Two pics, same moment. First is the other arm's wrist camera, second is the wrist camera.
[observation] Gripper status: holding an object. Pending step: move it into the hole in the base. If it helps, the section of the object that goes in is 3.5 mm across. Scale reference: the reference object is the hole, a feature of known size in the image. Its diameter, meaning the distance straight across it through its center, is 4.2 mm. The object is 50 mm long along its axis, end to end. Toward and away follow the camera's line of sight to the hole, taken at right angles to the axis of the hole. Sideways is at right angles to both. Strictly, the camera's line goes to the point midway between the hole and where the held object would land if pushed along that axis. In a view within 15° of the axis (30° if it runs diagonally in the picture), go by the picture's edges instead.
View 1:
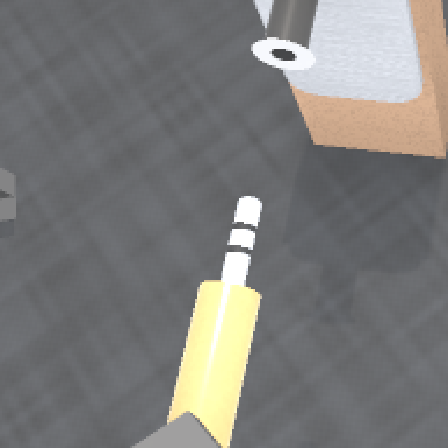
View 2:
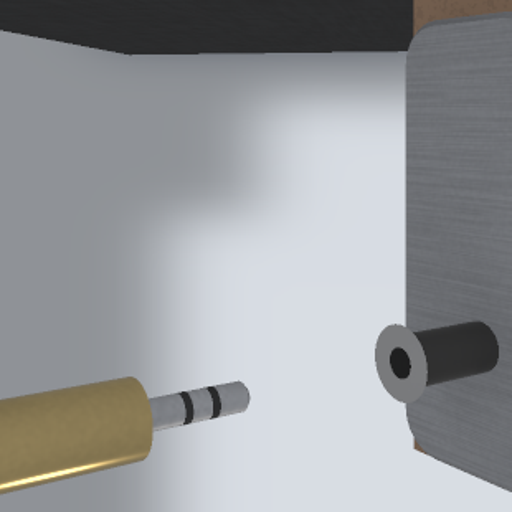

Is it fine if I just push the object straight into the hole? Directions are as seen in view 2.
Yes. It's lined up and straight, so slide it straight in.
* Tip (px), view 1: (251,199)
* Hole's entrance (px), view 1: (283,54)
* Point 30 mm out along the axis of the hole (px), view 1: (243,235)
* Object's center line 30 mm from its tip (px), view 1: (205,404)
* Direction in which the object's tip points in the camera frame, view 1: [0.14, -0.89, 0.43]
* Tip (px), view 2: (244,395)
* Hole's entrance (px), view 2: (400,363)
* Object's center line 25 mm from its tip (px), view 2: (34,439)
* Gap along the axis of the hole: 24.4 mm
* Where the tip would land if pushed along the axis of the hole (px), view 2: (400,363)
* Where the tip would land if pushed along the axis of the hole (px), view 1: (283,54)
